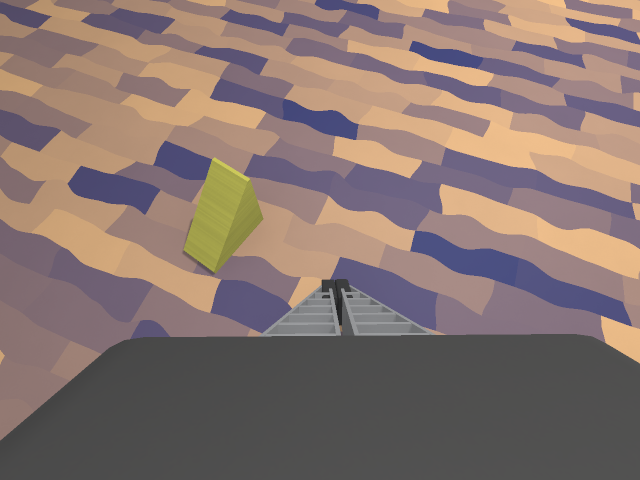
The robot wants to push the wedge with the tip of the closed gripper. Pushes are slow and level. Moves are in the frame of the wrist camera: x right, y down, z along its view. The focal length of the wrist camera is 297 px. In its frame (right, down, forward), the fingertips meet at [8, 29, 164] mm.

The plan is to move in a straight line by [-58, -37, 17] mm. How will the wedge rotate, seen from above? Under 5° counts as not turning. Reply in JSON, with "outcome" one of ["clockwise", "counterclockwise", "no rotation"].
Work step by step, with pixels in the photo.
The push goes from [334, 291] to [237, 226].
In the photo, it goes mostly left.
The center of mass is at [226, 215]. Projected to the push's height, it's at [229, 222].
The push's line passes through the center of mass.
Pushing left, through the center of mass, slides it with almost no turn.
Answer: {"outcome": "no rotation"}

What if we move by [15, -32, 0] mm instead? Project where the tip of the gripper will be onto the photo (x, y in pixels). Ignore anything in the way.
[361, 233]

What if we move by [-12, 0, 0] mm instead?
[312, 291]

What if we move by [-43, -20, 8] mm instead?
[259, 254]

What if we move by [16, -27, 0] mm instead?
[364, 243]
